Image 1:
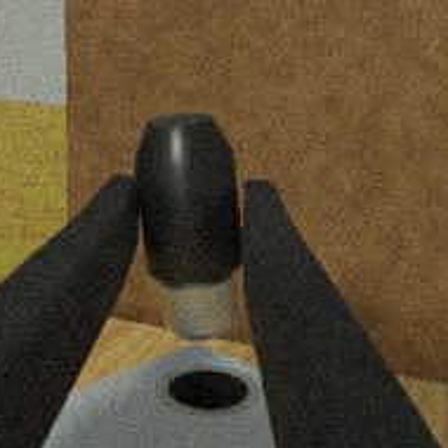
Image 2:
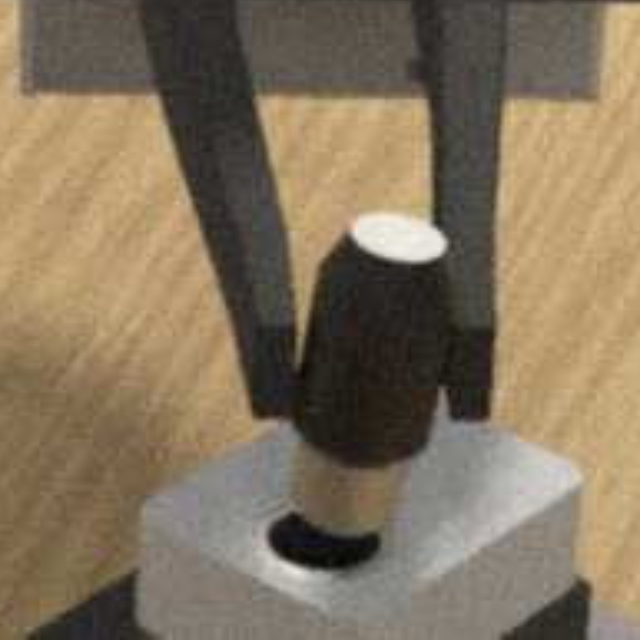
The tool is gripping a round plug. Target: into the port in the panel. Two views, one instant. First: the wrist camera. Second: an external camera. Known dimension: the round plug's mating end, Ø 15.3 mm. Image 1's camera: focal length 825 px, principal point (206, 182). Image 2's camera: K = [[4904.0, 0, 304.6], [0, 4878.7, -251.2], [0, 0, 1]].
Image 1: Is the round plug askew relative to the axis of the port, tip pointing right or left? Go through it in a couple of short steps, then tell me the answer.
Tip at (202, 328)
30 mm back along its center line: (186, 185)
If it were straight, that would be at (207, 183)
The difference has a component of 20.3 px left
At about 5.24 px/mm, that's 20.3 / 5.24 = 3.9 mm
Its back end leans asin(3.9 / 30) = 7° that way, so its tip points right
Answer: right
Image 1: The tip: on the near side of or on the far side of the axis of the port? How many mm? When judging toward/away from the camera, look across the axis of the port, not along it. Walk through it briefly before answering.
Image 1: tip at (202, 328), port at (207, 389)
Image 2: tip at (341, 514), port at (323, 539)
Let g be the gap along the axis, d the offset away from image 1's camera, and s the offset to the right in image 1
s ≈ -1.4 mm
In image 1 it looks 11.7 mm out along the axis: 0.88 g + 0.48 d = 11.7
In image 2 it looks 3.4 mm out along the axis: 0.84 g - 0.54 d - 0.06 s = 3.4
Solving: g = 9.0 mm, d = 7.9 mm
Answer: far side, 7.9 mm
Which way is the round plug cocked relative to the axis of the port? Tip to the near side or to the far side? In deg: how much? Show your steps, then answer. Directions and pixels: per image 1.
If it were straight, the round plug would be seen about 65° from end-on
It's seen about 65° from end-on
Its back end leans 65 - 65 = 0°
Answer: 0°
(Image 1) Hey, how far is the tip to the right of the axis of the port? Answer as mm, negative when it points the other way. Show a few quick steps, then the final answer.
Tip at (202, 328), port at (207, 389)
Gap along the axis ≈ 9.1 mm
Pushed straight in, it lands at (201, 369)
Its miss has a component of 7.0 px left
Scale that way ≈ 5.04 px/mm
Offset = 7.0 / 5.04 = 1.4 mm
Answer: -1.4
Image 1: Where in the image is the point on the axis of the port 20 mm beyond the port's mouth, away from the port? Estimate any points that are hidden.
(211, 292)
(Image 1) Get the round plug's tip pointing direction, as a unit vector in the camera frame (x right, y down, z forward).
[0.10, 0.96, 0.26]
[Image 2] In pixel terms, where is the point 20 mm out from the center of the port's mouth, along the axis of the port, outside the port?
(330, 414)
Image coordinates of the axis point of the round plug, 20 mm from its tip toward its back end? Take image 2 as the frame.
(367, 386)
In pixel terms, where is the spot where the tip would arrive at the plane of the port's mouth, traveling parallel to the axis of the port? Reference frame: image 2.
(338, 571)
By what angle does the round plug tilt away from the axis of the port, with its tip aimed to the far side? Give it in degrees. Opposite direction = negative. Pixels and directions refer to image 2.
-2
